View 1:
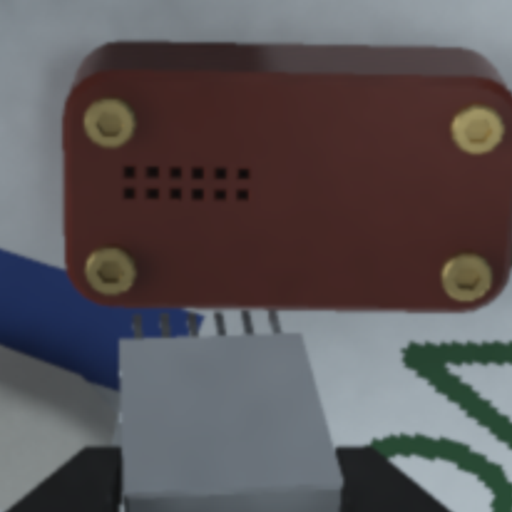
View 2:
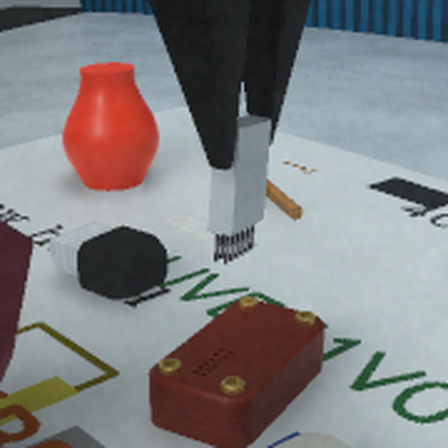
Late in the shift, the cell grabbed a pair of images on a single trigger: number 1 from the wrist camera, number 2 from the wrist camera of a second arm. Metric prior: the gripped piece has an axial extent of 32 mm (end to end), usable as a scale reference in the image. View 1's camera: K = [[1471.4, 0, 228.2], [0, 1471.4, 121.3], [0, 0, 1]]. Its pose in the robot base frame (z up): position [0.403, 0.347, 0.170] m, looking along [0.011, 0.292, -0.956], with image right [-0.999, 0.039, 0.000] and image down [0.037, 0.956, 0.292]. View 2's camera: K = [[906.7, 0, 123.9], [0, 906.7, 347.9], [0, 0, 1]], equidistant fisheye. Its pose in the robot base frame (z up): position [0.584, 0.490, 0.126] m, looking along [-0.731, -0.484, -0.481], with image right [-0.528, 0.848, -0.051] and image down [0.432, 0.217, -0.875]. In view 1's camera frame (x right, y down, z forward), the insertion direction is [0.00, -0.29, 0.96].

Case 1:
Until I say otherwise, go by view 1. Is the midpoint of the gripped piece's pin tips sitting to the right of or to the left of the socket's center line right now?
Right

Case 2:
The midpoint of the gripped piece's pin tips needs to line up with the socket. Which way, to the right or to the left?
Left

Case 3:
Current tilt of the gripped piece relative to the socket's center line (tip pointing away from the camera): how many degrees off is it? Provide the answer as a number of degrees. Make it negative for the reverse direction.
-2

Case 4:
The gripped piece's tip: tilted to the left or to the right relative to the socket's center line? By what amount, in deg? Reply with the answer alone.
5 degrees left

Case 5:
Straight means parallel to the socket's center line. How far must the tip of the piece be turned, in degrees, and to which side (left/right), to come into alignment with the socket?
5 degrees, right

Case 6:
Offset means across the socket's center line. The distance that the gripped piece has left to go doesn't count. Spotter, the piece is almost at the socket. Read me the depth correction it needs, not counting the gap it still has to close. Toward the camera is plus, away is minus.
+4.1 mm

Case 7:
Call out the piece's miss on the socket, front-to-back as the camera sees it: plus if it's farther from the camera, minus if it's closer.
+4.1 mm
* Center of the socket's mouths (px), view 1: (186, 184)
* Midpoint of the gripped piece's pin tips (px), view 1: (204, 327)
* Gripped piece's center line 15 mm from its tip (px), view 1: (217, 408)
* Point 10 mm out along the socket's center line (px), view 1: (184, 215)
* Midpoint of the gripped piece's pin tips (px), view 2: (234, 255)
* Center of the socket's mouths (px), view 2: (213, 361)
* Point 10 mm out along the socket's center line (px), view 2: (213, 326)
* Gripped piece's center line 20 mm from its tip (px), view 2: (240, 172)
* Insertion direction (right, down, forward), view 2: [0.05, 0.88, 0.48]
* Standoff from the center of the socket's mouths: 28.6 mm
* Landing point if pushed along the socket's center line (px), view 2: (233, 361)
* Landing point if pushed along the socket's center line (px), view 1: (208, 219)
